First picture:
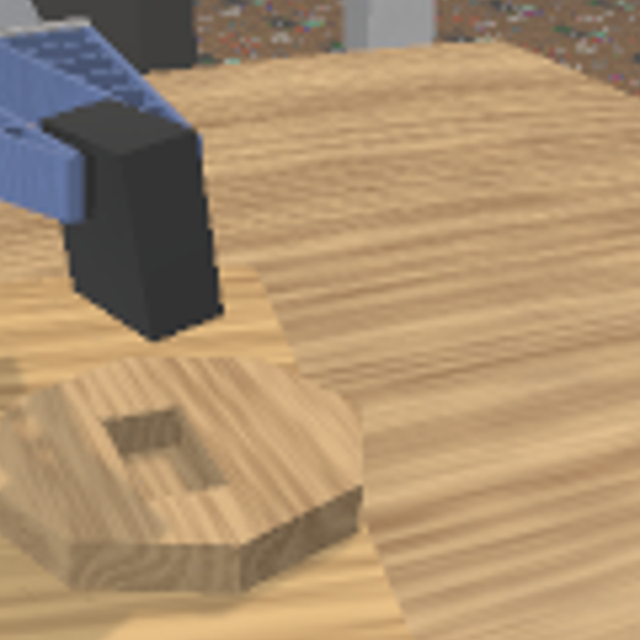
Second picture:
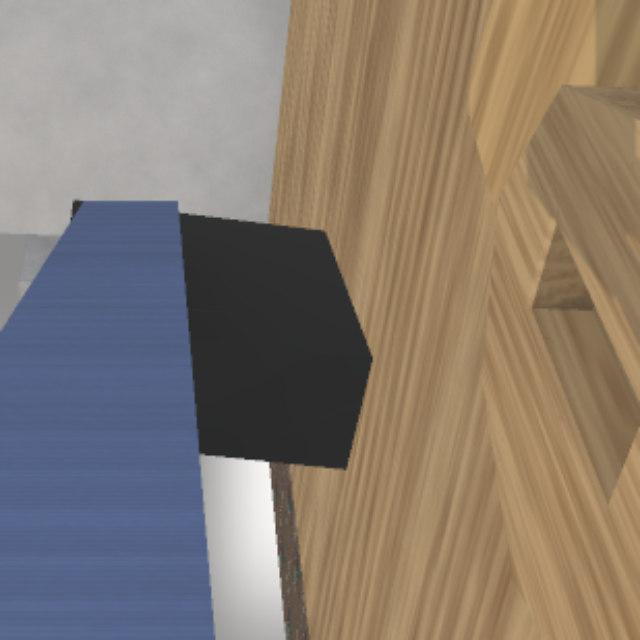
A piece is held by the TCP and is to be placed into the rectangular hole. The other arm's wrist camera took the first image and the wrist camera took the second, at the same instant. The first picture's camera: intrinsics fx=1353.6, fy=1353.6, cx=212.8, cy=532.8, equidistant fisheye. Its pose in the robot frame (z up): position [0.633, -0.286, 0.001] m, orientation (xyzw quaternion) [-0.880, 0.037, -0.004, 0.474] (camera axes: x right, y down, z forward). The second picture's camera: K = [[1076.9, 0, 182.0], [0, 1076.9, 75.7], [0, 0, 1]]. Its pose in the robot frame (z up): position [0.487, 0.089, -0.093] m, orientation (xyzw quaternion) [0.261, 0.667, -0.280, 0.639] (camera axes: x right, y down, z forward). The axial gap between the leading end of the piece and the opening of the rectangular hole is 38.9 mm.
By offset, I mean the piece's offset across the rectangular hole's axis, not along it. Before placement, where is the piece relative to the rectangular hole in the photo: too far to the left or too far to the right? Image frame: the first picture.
It's too far to the left.
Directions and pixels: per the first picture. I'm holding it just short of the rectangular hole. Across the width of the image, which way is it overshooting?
To the left.
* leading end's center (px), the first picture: [145, 302]
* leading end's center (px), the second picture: [334, 339]
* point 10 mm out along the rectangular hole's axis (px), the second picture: [513, 351]
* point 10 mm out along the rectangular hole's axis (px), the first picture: [160, 412]
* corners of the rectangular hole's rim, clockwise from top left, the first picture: [102, 418], [179, 404], [228, 483], [144, 499]
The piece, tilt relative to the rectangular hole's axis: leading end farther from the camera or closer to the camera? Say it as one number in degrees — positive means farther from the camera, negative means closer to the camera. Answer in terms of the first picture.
1
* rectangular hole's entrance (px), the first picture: [162, 449]
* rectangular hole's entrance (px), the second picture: [576, 353]
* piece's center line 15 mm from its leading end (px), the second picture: [240, 328]
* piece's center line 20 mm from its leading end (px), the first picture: [131, 222]
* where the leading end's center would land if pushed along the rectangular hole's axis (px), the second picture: [580, 347]
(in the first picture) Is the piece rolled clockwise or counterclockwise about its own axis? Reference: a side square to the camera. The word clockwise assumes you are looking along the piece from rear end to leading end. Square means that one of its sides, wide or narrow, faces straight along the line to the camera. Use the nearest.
counterclockwise
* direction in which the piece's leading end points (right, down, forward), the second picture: [0.99, 0.13, 0.08]
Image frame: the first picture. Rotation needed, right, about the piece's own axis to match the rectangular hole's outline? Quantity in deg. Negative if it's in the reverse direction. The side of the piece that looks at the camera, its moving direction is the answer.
-14
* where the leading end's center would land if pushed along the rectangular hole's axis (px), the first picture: [154, 449]
